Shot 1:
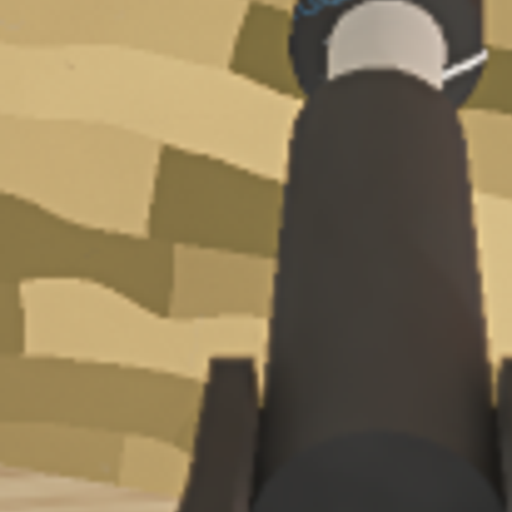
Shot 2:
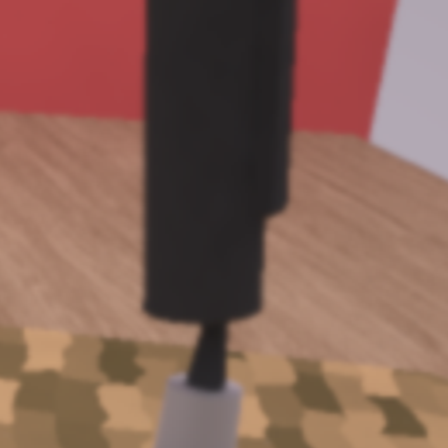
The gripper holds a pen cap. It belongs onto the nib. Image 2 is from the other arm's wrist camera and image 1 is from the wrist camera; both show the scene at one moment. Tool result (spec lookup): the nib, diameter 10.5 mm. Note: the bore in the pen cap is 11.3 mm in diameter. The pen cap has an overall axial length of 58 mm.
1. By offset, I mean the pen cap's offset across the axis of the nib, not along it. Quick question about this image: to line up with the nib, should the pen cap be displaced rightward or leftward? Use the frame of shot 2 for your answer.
It should be displaced rightward.
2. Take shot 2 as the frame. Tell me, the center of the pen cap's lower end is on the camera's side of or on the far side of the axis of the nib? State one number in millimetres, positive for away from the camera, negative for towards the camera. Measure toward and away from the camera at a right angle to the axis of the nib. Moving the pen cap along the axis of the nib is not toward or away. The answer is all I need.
-0.5
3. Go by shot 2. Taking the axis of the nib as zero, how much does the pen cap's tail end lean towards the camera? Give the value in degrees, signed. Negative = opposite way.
0
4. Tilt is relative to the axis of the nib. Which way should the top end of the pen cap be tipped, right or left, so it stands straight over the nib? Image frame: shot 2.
It should be tipped right.
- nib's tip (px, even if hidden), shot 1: (378, 163)
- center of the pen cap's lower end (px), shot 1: (377, 149)
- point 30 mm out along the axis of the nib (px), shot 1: (360, 382)
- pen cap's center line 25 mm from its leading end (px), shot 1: (377, 284)
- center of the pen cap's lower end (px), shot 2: (202, 310)
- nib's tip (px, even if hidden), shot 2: (216, 320)
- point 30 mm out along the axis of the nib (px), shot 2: (261, 50)
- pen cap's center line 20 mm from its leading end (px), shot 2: (206, 133)
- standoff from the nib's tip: 1.0 mm
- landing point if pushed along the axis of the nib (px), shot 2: (200, 319)
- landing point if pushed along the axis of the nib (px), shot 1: (378, 142)
